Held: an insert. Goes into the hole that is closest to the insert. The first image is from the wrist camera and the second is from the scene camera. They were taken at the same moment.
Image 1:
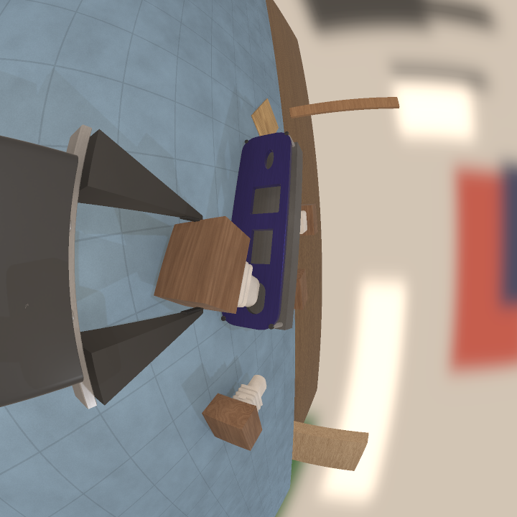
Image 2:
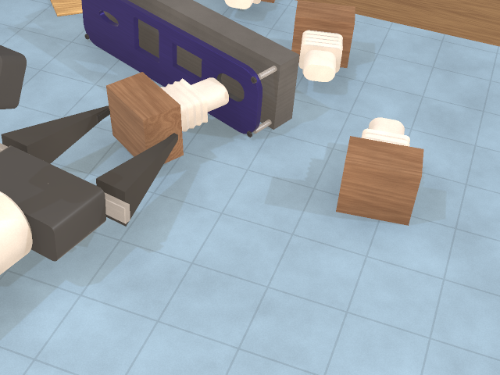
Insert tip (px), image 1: [250, 292]
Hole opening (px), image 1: [255, 298]
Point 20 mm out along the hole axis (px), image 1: [246, 297]
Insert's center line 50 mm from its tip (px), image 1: [221, 276]
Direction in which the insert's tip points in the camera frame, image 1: [0.45, 0.37, 0.81]
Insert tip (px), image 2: [219, 90]
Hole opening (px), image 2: [230, 87]
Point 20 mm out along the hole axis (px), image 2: [214, 96]
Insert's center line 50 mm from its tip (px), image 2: [170, 110]
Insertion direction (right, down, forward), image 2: [0.67, -0.45, 0.59]
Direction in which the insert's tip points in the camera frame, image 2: [0.80, -0.39, 0.45]
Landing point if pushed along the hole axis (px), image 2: [225, 86]
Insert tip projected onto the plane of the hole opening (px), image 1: [254, 292]

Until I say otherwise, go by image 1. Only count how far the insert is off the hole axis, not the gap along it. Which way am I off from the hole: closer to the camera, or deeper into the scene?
Deeper into the scene.

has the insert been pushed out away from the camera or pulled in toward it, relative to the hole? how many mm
pushed out away from the camera, 2.0 mm

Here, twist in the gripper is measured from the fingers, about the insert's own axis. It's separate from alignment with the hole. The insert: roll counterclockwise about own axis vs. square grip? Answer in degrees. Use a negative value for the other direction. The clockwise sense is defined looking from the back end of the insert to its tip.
1

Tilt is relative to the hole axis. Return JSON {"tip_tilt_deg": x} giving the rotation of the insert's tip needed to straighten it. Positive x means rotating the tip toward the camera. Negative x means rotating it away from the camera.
{"tip_tilt_deg": -3}

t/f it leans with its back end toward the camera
false

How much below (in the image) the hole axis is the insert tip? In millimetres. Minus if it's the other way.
-5.5

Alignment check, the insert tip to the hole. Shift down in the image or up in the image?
Down

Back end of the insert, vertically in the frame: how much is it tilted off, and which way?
11°, up

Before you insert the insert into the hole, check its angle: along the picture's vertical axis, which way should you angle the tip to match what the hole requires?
Up
